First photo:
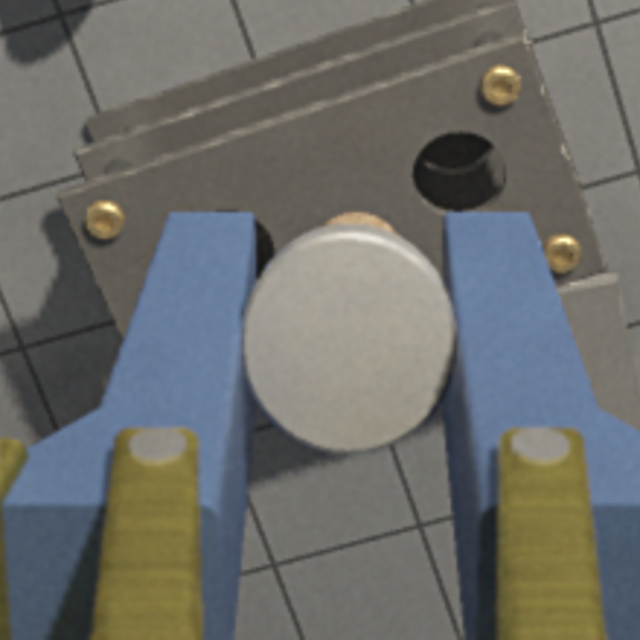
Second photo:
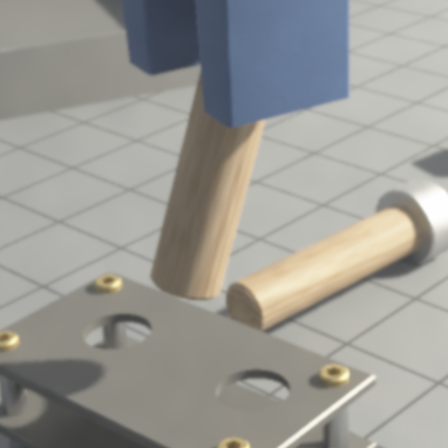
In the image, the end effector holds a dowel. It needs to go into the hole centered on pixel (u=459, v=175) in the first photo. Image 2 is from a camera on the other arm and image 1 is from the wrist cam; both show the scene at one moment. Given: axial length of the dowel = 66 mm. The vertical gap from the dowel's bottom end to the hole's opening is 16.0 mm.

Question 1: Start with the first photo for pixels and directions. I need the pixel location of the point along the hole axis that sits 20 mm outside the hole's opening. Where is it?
(469, 239)

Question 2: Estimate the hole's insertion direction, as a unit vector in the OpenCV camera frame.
[0.00, -0.29, 0.96]

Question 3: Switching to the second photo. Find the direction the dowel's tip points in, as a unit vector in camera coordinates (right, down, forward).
[-0.26, 0.93, 0.26]

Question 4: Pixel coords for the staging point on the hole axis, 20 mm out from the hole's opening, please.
(246, 294)

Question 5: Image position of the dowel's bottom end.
(183, 288)

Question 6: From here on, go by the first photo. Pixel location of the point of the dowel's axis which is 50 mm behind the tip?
(350, 318)

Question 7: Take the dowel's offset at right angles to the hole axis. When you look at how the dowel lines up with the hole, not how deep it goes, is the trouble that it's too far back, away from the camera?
Yes

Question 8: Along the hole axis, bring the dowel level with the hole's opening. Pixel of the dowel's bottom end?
(355, 208)

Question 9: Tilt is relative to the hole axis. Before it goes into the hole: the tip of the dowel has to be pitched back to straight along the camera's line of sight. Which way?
Toward the lens

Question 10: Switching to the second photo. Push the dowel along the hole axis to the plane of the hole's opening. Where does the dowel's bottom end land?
(191, 362)

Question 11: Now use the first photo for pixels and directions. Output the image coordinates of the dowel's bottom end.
(356, 261)

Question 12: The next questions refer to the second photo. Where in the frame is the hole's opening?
(253, 389)

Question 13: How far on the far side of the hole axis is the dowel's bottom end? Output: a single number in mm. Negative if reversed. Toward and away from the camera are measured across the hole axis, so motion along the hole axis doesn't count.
11.2
